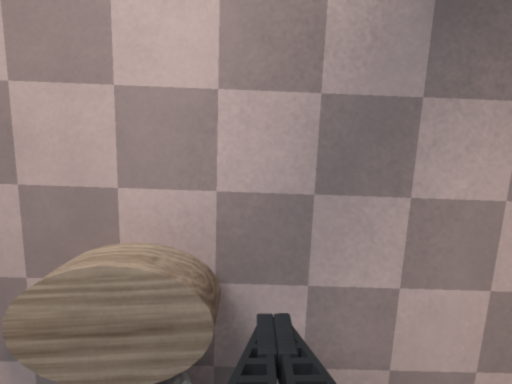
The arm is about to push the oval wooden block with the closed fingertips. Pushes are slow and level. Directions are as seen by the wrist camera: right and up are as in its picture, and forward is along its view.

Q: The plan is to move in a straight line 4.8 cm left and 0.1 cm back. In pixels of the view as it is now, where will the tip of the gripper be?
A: (175, 326)

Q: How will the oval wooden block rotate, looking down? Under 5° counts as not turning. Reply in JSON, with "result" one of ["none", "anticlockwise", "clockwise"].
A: {"result": "none"}

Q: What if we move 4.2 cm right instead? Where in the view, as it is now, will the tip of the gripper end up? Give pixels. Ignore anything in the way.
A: (358, 326)

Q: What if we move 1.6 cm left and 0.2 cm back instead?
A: (241, 328)
